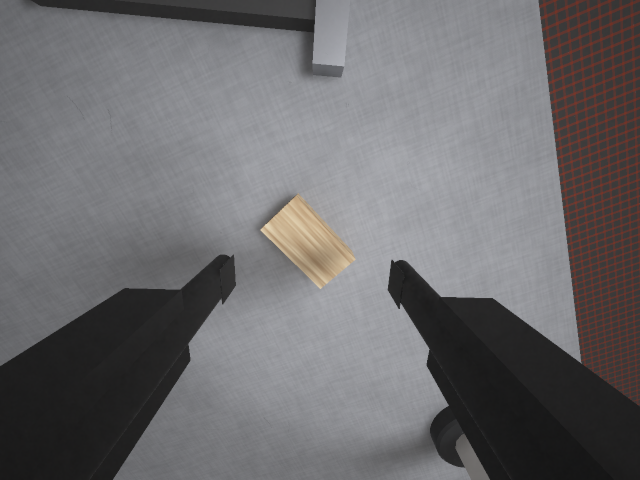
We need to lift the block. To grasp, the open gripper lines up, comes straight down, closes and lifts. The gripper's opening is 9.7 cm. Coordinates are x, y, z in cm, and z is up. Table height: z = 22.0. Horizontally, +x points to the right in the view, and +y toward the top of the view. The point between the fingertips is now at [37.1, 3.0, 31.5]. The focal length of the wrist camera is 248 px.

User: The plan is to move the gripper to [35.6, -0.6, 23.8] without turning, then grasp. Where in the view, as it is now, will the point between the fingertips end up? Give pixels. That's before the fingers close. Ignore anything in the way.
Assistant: [298, 274]

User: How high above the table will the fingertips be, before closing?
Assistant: 1.8 cm

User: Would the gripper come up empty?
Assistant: Yes.

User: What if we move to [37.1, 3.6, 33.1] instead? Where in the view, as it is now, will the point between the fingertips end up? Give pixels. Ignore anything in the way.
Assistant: [312, 274]

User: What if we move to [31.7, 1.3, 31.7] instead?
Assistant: [227, 298]
